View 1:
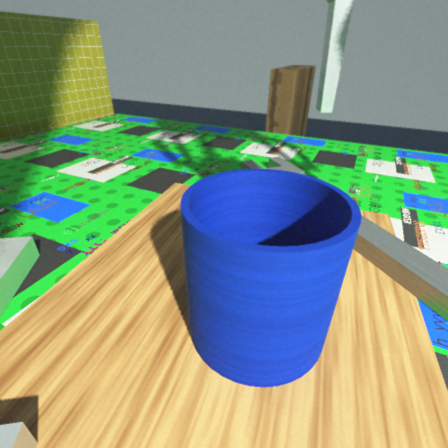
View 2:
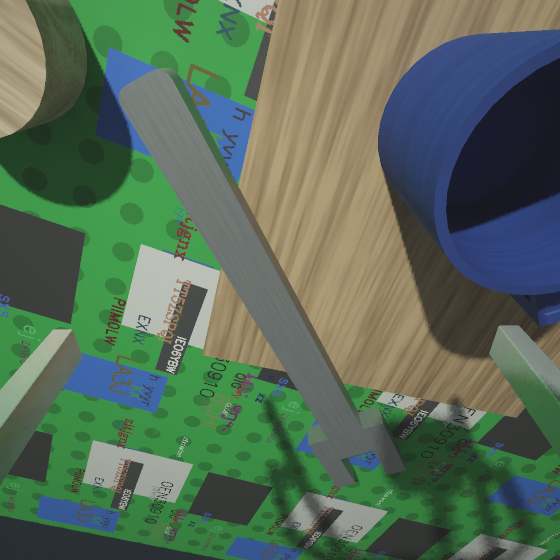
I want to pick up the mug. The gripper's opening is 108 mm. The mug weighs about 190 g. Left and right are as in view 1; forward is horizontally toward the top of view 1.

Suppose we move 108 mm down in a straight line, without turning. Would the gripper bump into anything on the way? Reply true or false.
true
